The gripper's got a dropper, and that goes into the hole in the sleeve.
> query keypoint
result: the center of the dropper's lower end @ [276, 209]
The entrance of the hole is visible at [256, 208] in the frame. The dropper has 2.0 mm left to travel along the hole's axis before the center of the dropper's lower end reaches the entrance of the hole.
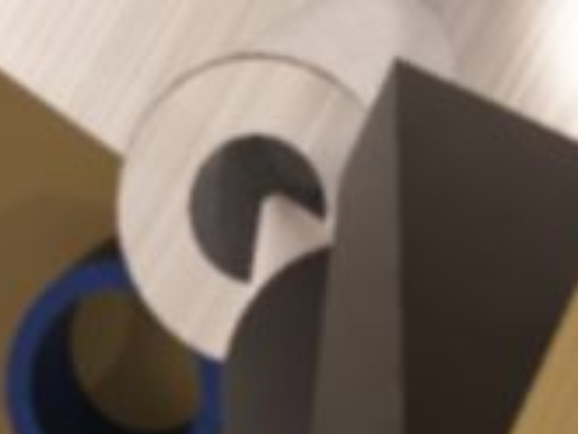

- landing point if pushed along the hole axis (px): [282, 201]
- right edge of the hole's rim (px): [327, 211]
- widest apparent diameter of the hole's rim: 152 px
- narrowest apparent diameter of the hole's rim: 138 px
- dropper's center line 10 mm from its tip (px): [295, 255]
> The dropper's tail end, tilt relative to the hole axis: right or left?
right
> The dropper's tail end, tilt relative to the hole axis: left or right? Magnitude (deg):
22° right
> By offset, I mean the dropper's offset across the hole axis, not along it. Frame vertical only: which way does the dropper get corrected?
Toward the bottom
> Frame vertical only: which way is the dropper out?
Toward the top
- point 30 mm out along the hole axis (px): [116, 387]
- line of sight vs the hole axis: 22°
